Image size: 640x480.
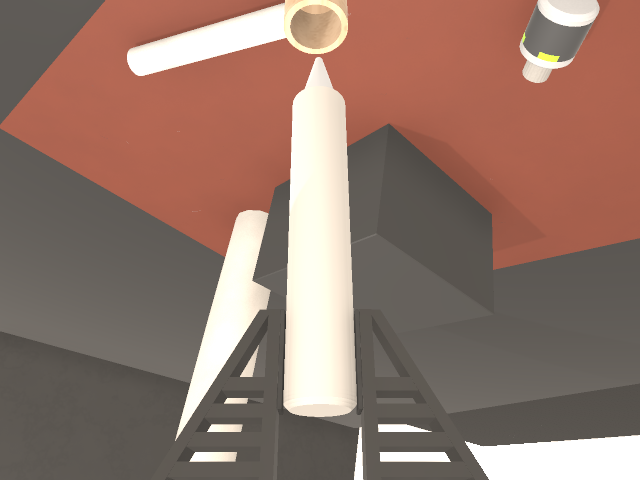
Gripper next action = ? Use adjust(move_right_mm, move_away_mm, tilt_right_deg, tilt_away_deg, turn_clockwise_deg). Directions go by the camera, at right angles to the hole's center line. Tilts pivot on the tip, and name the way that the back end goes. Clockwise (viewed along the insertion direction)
adjust(-0.8, -0.9, 0, 0, 0)

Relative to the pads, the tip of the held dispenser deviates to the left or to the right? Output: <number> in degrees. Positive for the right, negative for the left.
-0.2
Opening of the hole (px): (315, 27)
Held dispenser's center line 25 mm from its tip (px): (319, 133)
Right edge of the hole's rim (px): (341, 27)
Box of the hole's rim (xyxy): [290, 4, 341, 48]
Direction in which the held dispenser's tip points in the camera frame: [0.00, -0.87, 0.50]
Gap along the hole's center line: 11.6 mm
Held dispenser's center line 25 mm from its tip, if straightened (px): (318, 133)
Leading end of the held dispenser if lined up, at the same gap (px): (315, 57)
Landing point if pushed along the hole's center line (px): (318, 30)
